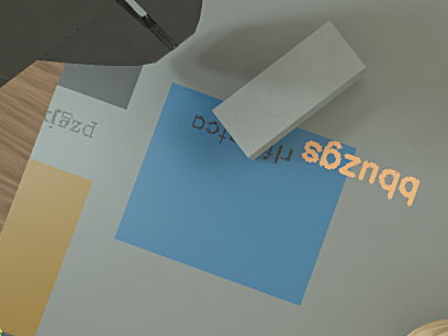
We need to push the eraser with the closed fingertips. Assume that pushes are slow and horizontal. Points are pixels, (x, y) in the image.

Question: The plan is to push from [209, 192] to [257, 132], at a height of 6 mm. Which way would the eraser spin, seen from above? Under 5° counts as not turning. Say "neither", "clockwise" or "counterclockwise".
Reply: neither

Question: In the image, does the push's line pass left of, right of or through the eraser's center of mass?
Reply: Through it

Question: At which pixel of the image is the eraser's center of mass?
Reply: [290, 92]

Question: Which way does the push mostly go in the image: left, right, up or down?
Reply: up
